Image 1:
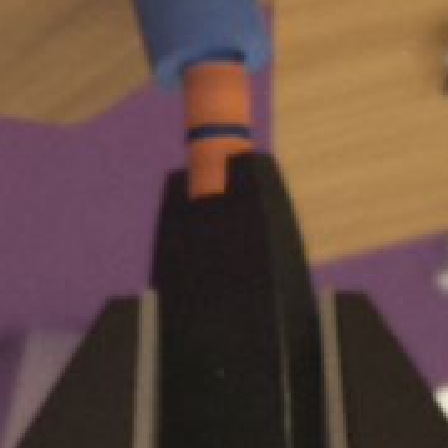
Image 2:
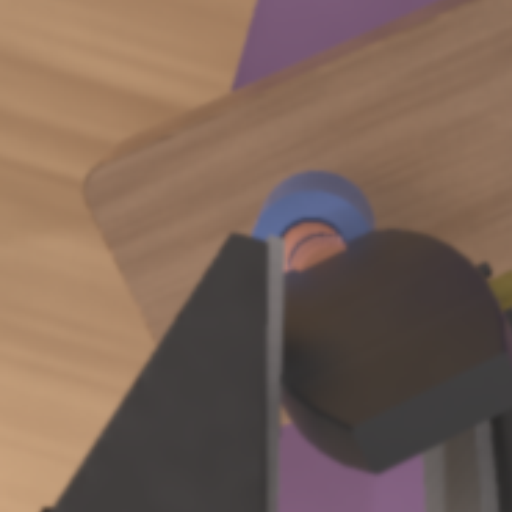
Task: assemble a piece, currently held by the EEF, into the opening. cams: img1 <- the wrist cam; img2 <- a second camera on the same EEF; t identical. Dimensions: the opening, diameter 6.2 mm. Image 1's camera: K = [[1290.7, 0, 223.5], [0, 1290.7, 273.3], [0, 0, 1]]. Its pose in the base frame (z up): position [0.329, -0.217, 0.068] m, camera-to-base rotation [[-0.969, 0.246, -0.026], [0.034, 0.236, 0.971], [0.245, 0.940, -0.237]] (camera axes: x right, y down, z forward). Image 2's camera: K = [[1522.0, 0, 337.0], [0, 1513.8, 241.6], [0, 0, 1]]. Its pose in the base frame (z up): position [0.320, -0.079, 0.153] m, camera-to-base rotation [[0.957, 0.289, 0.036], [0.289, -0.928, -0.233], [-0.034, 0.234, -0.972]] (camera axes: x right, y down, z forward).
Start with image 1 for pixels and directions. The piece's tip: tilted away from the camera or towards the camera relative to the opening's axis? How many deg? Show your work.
If it were straight, the piece would be seen about 68° from end-on
It's seen about 73° from end-on
Its back end leans 73 - 68 = 5° away from the camera, so its tip points towards the camera
So: Towards, 5°

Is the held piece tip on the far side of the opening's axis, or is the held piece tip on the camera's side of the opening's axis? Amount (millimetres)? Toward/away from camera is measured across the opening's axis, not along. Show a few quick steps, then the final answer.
Image 1: tip at (213, 71), opening at (211, 64)
Image 2: tip at (311, 253), opening at (311, 251)
Let g be the gap along the axis, d the offset away from image 1's camera, and s the offset to the right in image 1
s ≈ 0.0 mm
In image 1 it looks 0.6 mm out along the axis: 0.92 g + 0.39 d = 0.6
In image 2 it looks 0.2 mm out along the axis: 0.24 g - 0.97 d - 0.03 s = 0.2
Solving: g = 0.7 mm, d = 0.0 mm
So: 0.0 mm
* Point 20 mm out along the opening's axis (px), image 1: (269, 280)
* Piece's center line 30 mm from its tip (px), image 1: (235, 416)
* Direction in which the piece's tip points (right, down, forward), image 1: [-0.06, -0.99, 0.14]
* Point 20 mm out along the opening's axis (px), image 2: (298, 315)
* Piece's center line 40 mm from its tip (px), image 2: (413, 381)
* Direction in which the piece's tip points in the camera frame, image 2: [-0.17, -0.19, 0.97]
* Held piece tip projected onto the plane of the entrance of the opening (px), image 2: (311, 251)
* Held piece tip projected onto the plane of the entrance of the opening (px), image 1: (211, 64)

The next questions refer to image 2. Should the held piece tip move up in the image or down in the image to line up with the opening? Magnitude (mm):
0.0 mm

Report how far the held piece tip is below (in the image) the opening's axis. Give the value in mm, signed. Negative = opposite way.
0.0
